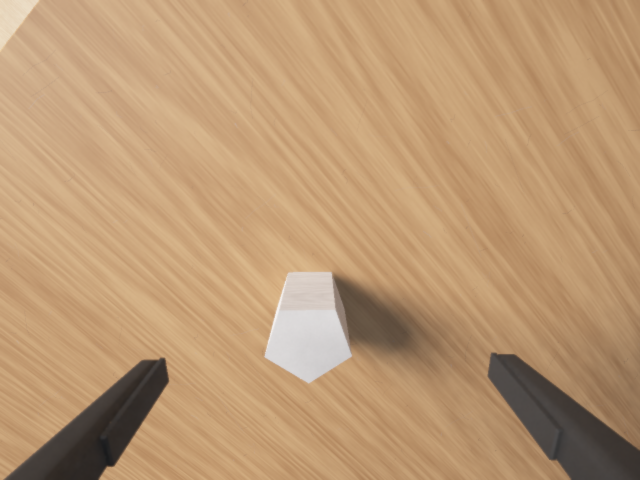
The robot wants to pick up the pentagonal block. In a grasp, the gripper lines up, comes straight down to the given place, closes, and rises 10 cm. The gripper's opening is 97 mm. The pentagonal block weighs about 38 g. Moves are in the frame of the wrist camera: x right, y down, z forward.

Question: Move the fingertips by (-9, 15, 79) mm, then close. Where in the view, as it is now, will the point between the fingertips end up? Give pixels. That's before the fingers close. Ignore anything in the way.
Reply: (307, 336)

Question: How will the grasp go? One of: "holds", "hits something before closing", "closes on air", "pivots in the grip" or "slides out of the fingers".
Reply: slides out of the fingers

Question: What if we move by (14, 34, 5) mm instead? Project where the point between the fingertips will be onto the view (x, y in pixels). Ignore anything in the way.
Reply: (372, 467)

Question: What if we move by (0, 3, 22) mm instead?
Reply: (326, 350)
